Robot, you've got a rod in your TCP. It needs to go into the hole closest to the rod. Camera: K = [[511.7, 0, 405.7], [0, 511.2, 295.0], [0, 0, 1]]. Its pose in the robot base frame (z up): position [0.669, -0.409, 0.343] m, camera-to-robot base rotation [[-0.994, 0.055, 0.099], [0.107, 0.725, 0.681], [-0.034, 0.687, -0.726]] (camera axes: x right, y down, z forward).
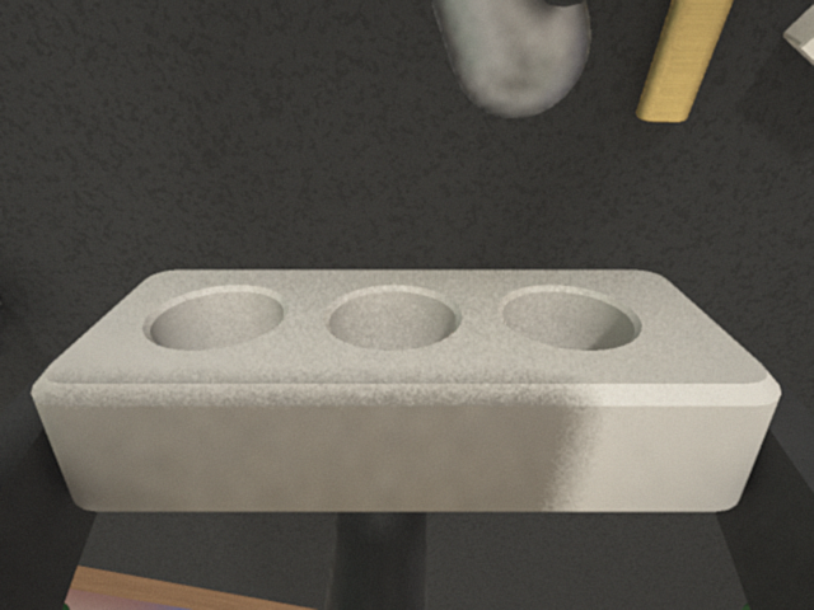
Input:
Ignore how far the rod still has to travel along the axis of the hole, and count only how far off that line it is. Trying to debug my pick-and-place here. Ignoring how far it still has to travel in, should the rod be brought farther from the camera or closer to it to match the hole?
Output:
Closer

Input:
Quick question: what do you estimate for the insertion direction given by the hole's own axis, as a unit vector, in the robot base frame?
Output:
[0.09, 0.95, 0.30]

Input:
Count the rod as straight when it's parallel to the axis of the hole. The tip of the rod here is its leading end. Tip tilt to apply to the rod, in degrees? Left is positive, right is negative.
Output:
+21°

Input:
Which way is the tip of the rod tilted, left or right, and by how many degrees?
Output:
Right, 21 degrees

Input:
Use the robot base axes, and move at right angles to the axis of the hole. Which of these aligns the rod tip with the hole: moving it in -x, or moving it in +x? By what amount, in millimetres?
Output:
-x, 7.3 mm

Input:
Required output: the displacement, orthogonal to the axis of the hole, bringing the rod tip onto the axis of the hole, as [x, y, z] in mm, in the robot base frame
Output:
[-7.3, -0.3, 3.2]
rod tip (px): (536, 112)
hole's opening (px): (567, 313)
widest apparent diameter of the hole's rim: 133 px
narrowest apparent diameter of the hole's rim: 57 px
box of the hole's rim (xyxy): [503, 287, 635, 347]
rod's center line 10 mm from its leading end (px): (515, 36)
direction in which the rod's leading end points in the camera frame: [0.36, 0.87, 0.33]
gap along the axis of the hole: 29.0 mm
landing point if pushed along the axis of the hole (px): (516, 303)
